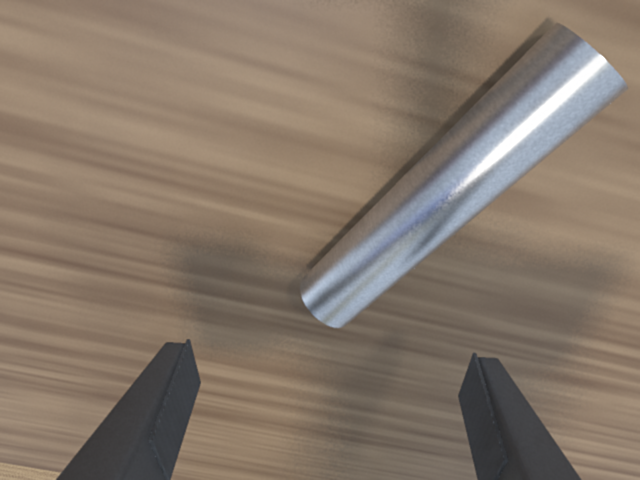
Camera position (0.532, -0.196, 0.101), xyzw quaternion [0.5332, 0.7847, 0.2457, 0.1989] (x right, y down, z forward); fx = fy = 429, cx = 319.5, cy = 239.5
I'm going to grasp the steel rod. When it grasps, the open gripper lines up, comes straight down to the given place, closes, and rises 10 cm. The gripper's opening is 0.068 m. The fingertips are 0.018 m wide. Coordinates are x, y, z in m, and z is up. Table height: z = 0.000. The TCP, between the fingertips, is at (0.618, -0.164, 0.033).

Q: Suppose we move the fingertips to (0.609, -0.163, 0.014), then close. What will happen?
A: It slips out of the fingers as they lift.
